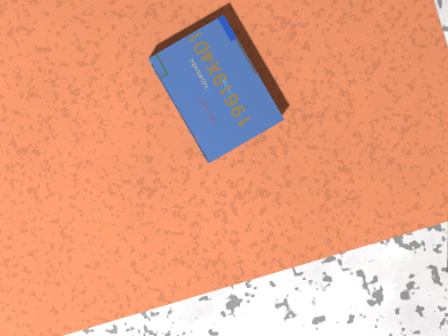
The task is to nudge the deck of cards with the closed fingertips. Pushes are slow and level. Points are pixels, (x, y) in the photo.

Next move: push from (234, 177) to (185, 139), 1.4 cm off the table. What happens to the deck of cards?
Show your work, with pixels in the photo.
In the photo, it goes mostly left.
The center of mass is at (215, 89).
The push's line passes below the center of mass.
Pushing left, below the center of mass, turns it clockwise.
Answer: It slides, and turns clockwise by about 30° (seen from above).
